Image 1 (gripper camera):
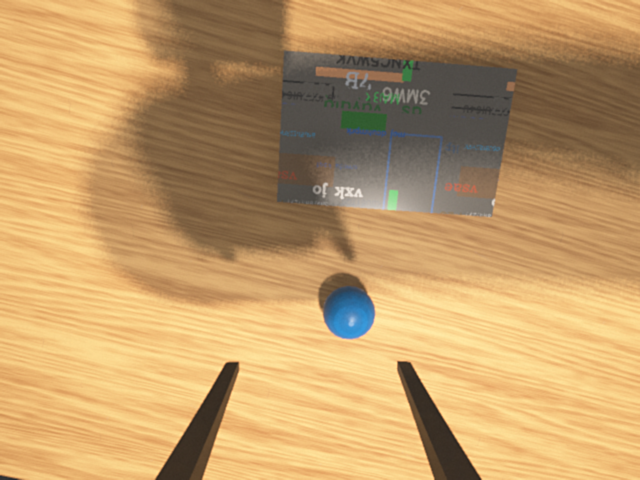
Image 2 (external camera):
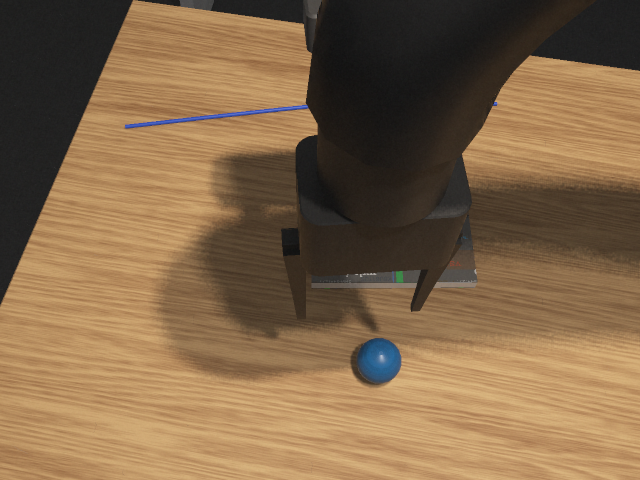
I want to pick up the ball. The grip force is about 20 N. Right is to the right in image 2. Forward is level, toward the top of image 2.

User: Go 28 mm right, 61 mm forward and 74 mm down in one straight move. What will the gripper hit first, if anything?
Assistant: Nothing
